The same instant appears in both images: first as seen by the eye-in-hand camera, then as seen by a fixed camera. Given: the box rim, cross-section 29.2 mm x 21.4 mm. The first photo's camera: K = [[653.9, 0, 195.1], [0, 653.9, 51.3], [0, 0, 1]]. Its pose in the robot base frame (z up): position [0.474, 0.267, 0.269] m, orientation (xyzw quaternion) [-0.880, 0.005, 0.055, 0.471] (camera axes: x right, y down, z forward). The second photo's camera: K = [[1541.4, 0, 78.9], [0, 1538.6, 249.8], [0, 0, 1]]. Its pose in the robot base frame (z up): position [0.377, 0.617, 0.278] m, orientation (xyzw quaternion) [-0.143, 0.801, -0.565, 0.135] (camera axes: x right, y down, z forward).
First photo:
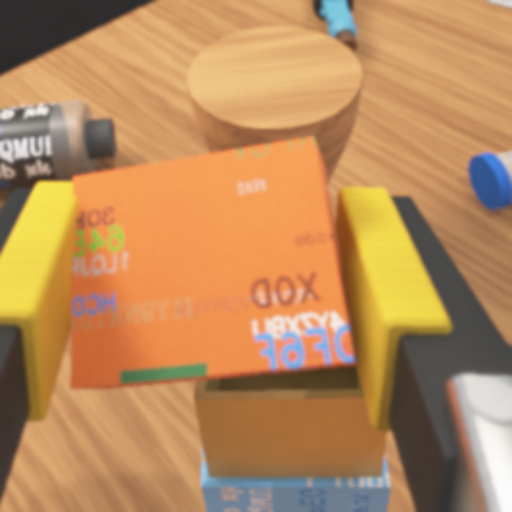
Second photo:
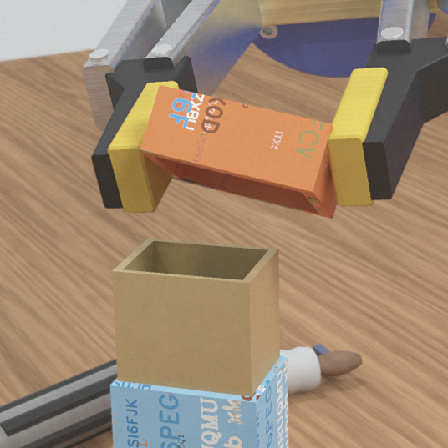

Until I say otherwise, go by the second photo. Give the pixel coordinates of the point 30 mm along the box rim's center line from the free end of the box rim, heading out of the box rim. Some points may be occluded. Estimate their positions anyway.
(191, 119)
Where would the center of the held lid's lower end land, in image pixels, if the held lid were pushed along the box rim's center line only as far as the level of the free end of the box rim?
(240, 262)
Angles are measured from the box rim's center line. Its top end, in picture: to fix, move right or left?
left
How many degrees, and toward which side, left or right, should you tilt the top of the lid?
18 degrees, left
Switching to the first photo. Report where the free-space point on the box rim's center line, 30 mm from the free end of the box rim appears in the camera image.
(280, 203)
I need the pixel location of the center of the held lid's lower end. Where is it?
(221, 273)
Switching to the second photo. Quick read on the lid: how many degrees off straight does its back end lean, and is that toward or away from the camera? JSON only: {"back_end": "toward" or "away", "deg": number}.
{"back_end": "away", "deg": 25}
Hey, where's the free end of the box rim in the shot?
(196, 259)
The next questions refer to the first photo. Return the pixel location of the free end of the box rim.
(286, 333)
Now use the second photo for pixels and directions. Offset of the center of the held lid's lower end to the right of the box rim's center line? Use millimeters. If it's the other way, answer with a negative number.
+9.0
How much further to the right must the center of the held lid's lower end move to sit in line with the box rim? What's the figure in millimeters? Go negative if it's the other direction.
-9.0
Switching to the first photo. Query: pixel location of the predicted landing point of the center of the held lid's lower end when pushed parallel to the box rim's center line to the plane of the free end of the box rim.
(229, 338)
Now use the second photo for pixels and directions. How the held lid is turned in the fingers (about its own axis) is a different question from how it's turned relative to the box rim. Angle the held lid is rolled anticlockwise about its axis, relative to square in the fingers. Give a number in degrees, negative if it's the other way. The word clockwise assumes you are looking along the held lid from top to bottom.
+6
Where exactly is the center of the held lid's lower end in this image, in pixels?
(238, 185)
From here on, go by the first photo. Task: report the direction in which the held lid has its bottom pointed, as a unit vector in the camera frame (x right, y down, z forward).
[0.27, 0.44, 0.86]
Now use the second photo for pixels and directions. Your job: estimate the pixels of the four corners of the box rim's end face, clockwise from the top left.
(112, 271), (147, 238), (278, 248), (249, 283)
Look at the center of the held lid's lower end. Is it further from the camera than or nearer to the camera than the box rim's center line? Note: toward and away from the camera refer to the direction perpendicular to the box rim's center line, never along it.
Nearer
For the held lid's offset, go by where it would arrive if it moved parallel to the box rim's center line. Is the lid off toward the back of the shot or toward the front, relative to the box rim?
Toward the front
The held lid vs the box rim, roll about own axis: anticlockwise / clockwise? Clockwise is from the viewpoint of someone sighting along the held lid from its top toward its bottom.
Anticlockwise
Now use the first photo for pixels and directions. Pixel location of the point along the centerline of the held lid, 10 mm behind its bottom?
(204, 263)
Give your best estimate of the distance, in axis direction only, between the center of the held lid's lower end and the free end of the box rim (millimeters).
16.4
